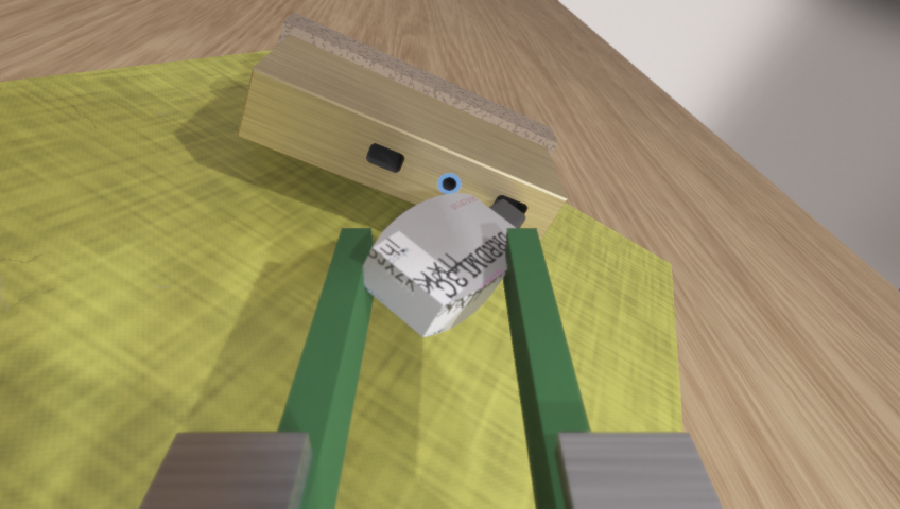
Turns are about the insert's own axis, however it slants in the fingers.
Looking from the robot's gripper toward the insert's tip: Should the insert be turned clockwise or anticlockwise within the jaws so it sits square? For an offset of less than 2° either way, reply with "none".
Anticlockwise
